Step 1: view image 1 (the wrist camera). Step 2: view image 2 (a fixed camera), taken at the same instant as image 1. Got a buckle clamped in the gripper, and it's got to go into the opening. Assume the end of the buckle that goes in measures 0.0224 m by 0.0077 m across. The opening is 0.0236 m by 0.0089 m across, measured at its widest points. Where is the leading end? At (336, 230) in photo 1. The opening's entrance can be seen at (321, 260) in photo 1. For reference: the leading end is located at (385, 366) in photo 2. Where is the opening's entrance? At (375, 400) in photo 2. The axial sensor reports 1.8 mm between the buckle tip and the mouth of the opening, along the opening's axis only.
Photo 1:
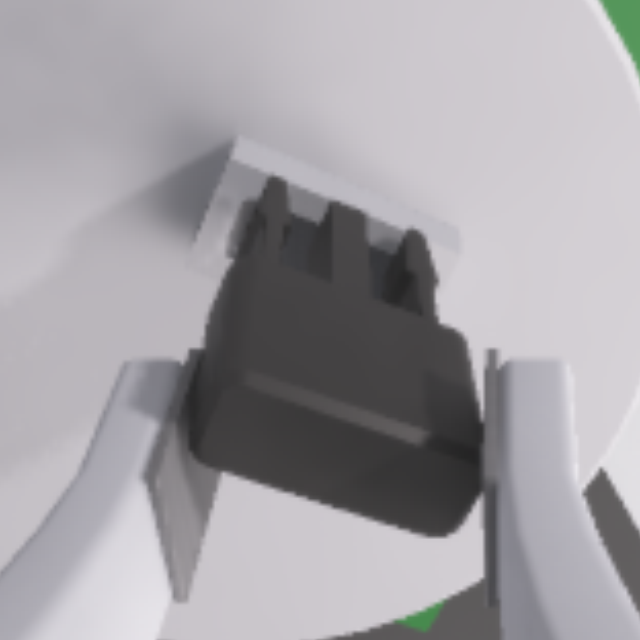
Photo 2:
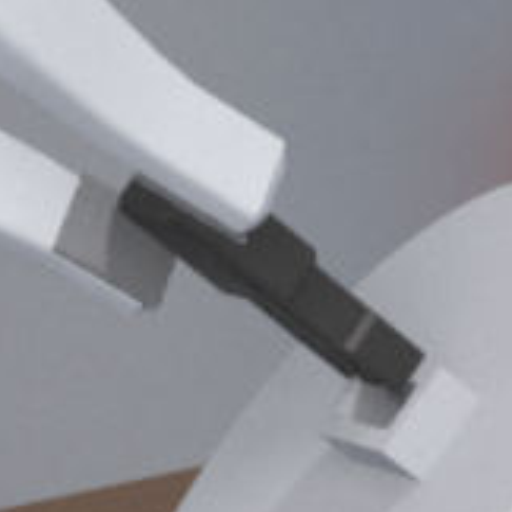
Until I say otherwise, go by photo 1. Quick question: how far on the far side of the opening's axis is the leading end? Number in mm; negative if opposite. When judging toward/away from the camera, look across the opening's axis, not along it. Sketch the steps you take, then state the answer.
Photo 1: leading end at (336, 230), opening at (321, 260)
Photo 2: leading end at (385, 366), opening at (375, 400)
Let g be the gap along the axis, d the offset away from photo 1's camera, and s the offset to the right in photo 1
s ≈ 1.1 mm
In photo 1 it looks -3.9 mm out along the axis: 0.42 g + 0.91 d - 0.01 s = -3.9
In photo 2 it looks 2.0 mm out along the axis: 0.94 g - 0.13 d - 0.32 s = 2.0
Solving: g = 1.8 mm, d = -5.1 mm
Answer: -5.1
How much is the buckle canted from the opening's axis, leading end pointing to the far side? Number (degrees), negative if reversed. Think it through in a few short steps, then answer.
If it were straight, the buckle would be seen about 23° from end-on
It's seen about 25° from end-on
Its tail end leans 25 - 23 = 2° to the far side, so its leading end points to the near side
Answer: -2
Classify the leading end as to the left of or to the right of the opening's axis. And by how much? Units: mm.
Right, 1.1 mm
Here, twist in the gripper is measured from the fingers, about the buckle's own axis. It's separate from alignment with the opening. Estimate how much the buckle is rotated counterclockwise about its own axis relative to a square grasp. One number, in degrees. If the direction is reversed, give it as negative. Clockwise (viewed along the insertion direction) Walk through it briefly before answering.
Across its leading end, its midline runs from (257, 201) to (412, 259)
Square in the fingers, that would run from (252, 236) to (420, 225)
So it's rolled about 27° clockwise
Answer: -27
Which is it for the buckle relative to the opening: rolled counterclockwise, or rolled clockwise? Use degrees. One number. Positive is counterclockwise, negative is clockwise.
0
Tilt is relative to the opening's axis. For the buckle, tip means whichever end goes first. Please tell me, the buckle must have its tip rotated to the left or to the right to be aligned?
To the right.
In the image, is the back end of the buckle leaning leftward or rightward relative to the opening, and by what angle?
Rightward, 4°
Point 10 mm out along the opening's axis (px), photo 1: (314, 296)
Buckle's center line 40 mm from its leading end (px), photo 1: (340, 413)
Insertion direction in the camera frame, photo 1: [-0.06, -0.51, 0.86]
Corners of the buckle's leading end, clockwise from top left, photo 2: (372, 339), (427, 354), (398, 395), (345, 378)
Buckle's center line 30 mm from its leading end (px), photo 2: (246, 254)
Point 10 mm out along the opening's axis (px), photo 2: (328, 363)
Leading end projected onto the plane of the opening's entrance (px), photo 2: (393, 373)
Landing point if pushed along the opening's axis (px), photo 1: (337, 224)
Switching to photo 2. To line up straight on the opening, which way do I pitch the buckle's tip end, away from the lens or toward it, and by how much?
Toward the lens, 4°
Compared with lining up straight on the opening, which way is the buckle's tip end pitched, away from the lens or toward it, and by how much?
Away from the lens, 4°
